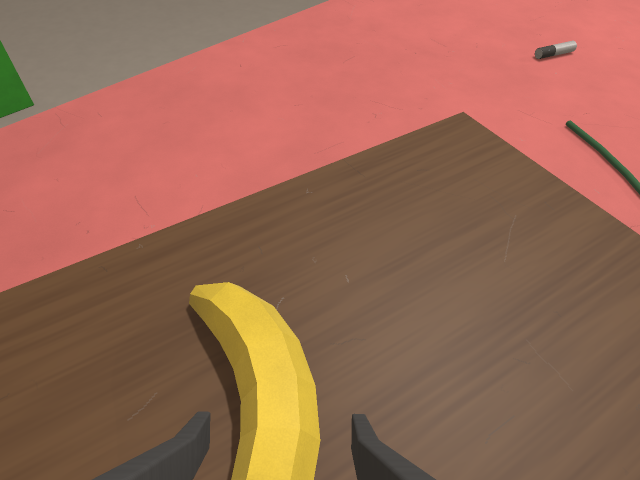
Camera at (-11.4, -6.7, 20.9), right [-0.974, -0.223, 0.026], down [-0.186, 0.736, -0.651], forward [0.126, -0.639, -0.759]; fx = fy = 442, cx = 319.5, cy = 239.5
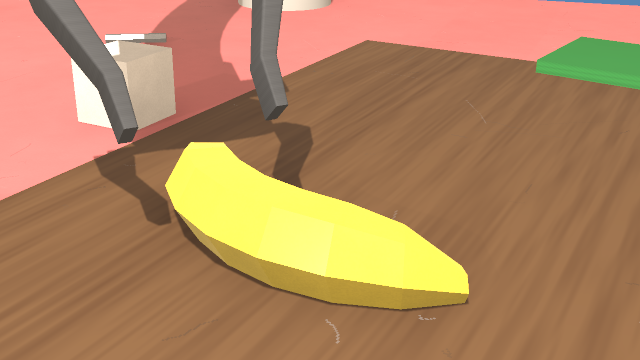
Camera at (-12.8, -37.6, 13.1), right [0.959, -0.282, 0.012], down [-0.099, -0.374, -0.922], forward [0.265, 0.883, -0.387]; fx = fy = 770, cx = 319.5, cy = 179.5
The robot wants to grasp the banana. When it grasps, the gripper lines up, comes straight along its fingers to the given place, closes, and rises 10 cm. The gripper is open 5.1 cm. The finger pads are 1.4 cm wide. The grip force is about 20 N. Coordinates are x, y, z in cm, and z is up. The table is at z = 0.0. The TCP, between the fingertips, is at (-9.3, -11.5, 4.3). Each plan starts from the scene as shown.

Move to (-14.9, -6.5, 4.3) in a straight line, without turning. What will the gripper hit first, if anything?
Nothing

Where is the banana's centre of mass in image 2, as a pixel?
(265, 216)

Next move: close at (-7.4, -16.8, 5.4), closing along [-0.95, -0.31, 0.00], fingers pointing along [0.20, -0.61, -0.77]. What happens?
The fingers miss it, and close on air.

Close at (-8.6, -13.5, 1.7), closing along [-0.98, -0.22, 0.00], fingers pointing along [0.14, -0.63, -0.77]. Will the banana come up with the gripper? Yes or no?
Yes
